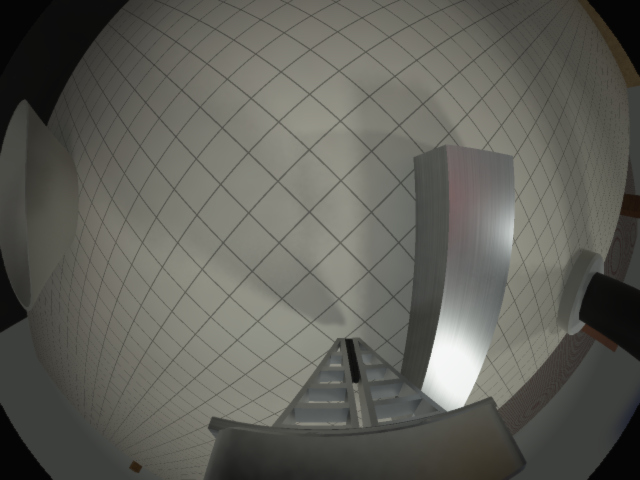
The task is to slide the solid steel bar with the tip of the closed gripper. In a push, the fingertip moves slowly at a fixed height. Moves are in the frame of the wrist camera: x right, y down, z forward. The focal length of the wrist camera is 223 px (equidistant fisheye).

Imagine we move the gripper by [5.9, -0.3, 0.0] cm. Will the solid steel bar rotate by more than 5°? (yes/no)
no
